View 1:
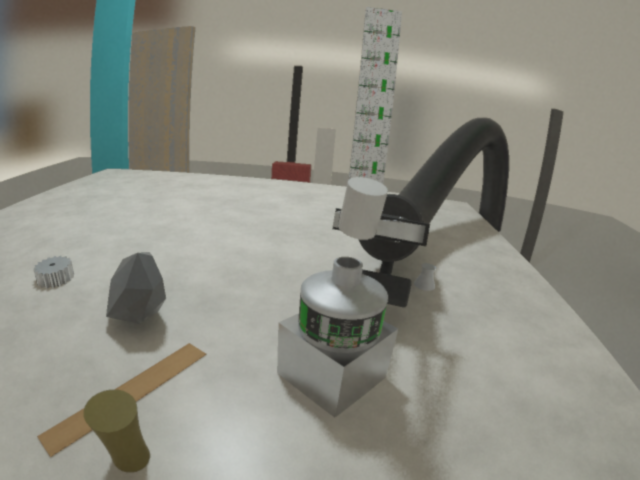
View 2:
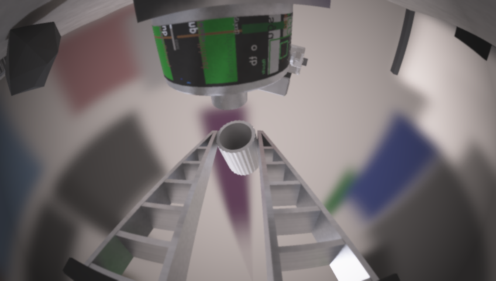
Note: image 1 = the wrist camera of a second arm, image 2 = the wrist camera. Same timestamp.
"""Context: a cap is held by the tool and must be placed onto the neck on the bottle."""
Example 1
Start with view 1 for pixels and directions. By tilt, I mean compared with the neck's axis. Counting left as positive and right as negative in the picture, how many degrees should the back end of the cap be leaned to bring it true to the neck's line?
6°

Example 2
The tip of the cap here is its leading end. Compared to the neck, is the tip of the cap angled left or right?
Left.

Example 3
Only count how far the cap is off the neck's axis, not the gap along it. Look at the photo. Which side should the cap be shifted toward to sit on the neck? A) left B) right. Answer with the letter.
A

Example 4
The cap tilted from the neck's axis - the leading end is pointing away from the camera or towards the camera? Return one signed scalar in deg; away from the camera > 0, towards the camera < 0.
11

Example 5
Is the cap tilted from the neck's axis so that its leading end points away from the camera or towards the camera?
away

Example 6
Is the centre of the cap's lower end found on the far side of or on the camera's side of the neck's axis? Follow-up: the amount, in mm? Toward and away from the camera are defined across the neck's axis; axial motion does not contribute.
far side, 4.1 mm

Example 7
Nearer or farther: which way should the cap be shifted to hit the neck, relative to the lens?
Nearer

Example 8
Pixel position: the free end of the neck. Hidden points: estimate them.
(348, 262)

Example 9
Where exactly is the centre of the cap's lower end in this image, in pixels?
(357, 228)

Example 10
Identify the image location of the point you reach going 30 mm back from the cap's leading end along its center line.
(367, 186)

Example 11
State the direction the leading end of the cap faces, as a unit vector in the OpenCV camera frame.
[-0.16, 0.82, 0.55]

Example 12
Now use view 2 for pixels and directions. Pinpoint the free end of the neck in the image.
(229, 100)

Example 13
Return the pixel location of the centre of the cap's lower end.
(235, 135)

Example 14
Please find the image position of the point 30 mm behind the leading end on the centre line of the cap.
(244, 159)

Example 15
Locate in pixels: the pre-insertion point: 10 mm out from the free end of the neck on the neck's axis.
(231, 114)

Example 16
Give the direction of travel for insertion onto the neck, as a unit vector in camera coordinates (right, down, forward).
[-0.03, -0.71, -0.71]

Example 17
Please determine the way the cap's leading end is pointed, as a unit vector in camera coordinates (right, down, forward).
[-0.17, -0.57, -0.80]

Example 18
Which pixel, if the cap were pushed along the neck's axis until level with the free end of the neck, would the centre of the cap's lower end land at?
(232, 104)

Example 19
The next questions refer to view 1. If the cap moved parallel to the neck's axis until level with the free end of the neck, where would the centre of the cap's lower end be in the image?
(352, 260)
